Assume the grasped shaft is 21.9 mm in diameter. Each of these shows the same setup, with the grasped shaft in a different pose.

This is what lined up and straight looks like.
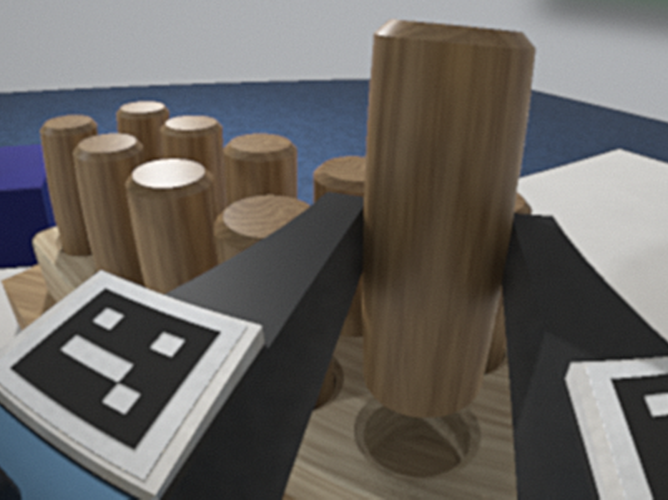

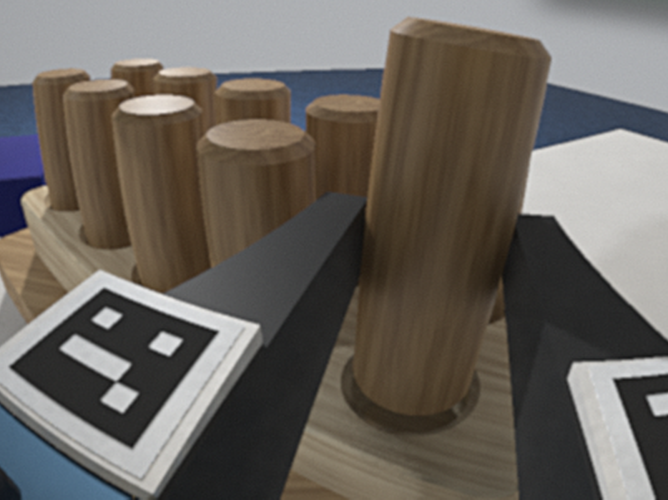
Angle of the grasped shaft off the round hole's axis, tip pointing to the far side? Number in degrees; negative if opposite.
0
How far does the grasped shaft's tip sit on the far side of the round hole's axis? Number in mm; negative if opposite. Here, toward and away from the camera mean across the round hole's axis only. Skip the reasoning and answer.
-0.3
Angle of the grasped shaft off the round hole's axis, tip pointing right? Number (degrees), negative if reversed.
-4
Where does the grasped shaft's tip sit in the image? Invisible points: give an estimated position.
(411, 377)
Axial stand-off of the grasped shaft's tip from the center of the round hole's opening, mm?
1.7 mm

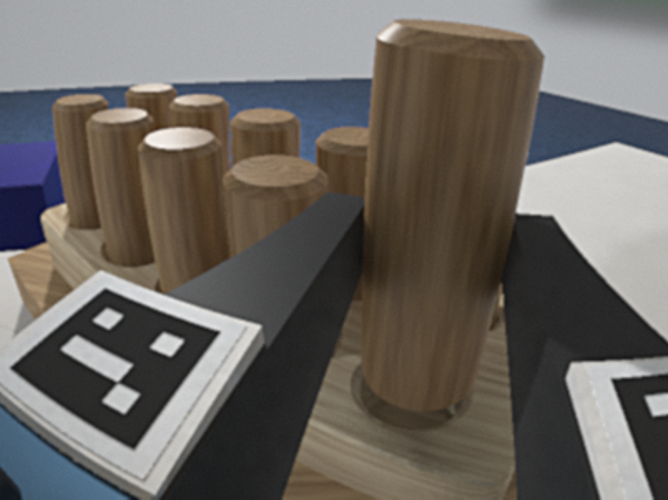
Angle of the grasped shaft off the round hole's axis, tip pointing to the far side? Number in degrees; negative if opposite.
4
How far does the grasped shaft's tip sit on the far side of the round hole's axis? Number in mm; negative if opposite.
-6.0
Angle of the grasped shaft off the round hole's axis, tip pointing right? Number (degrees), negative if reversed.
-1
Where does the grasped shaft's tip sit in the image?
(419, 371)
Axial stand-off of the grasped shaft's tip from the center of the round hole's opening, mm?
11.1 mm

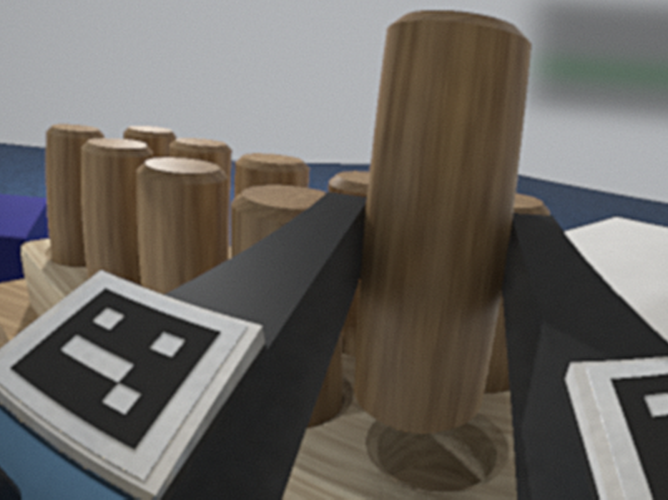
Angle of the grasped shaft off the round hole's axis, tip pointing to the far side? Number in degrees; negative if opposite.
-1
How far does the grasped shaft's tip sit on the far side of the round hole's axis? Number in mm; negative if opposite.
-1.2
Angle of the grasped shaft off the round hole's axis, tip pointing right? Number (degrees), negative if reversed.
-1
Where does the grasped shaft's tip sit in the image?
(417, 401)
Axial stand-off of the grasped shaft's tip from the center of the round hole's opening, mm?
11.5 mm

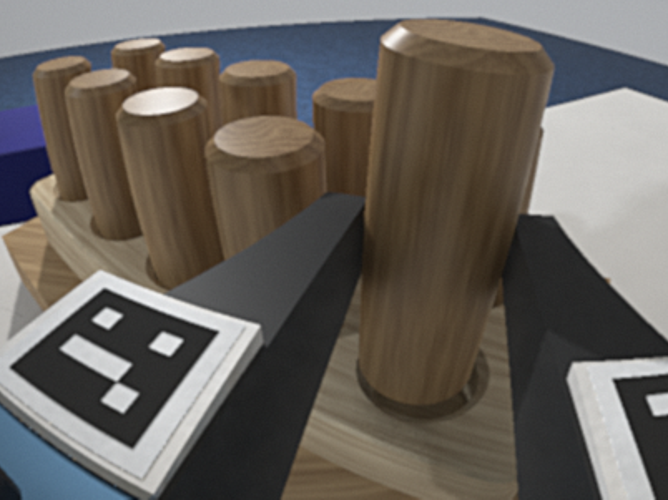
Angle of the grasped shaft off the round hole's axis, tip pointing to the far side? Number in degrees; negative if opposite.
0
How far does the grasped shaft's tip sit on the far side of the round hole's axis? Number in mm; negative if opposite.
-0.8
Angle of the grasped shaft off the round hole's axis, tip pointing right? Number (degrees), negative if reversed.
-3
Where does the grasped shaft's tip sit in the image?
(414, 364)
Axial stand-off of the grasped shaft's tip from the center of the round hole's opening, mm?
2.2 mm

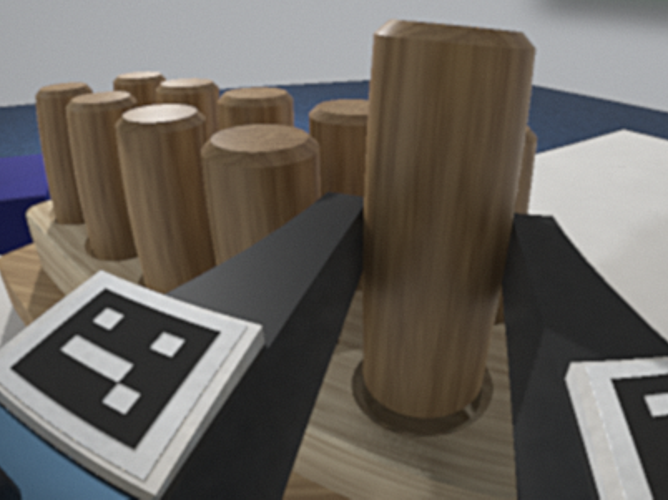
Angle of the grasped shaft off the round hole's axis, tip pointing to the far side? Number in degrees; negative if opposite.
0
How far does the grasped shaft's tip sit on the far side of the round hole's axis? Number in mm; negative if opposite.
-0.2
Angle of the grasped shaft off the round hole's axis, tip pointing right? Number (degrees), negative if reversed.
-2
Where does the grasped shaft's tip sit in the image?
(422, 380)
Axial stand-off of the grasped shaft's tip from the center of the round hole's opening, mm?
0.9 mm

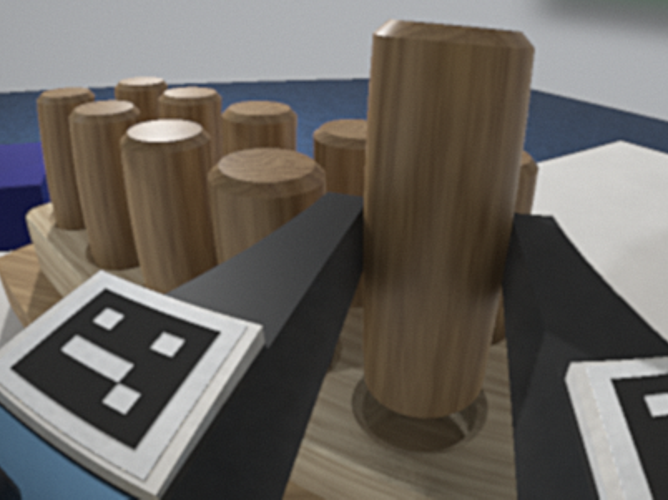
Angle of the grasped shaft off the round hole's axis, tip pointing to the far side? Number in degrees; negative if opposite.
0
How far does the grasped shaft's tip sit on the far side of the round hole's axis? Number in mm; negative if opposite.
0.0
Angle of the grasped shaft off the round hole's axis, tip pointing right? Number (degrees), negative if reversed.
0
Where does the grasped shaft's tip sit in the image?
(423, 380)
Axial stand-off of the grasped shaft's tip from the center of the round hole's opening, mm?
6.8 mm

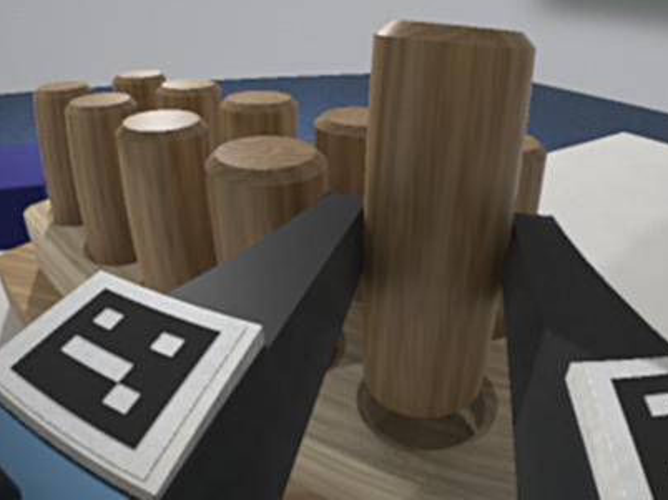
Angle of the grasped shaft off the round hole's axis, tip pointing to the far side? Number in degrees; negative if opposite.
-1
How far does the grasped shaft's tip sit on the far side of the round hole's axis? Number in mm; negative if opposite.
1.6
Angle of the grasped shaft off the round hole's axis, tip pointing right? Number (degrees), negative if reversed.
-1
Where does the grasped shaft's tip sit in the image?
(422, 380)
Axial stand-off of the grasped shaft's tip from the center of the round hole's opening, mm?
3.5 mm
